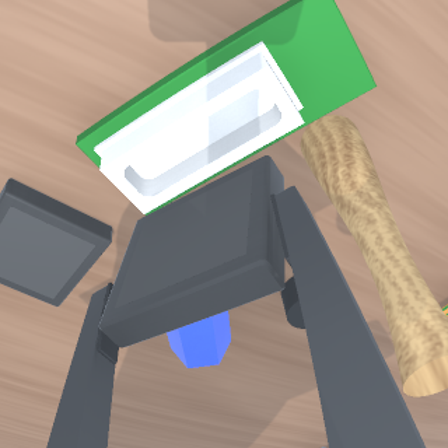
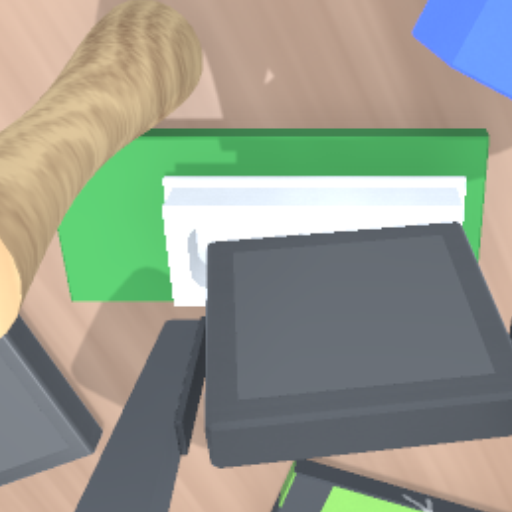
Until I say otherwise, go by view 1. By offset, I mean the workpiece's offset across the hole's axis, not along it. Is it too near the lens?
No
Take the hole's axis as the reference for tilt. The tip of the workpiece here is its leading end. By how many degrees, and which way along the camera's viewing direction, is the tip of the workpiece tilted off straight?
6° away from the camera
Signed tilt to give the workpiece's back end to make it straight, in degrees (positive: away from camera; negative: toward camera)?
+6°
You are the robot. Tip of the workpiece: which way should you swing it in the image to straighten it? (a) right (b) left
b
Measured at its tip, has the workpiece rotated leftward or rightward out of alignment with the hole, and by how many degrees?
Rightward, 11°
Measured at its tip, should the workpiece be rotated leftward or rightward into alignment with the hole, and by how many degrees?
Leftward, 11°
